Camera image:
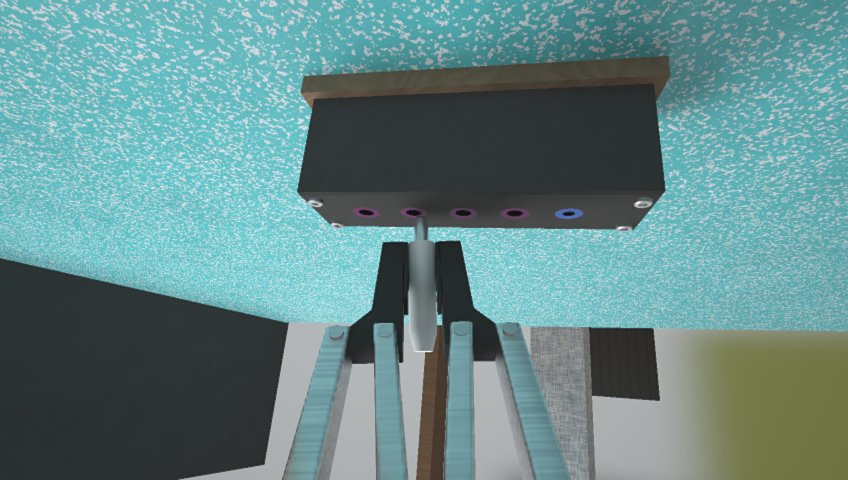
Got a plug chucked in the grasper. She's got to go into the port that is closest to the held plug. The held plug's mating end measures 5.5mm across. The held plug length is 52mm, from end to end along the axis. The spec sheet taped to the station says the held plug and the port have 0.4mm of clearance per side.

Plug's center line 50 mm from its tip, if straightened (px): [410, 346]
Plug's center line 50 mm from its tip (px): [423, 346]
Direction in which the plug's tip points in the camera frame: [-0.02, -0.95, 0.32]
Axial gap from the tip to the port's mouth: 2.0 mm
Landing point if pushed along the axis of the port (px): [421, 213]
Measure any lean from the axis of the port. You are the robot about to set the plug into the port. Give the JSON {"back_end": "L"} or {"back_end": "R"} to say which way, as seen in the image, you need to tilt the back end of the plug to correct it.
{"back_end": "L"}
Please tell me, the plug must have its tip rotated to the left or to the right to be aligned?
To the right.
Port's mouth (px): [413, 212]
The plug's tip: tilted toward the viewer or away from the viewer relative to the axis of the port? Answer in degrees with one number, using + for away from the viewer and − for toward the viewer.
0
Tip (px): [421, 217]
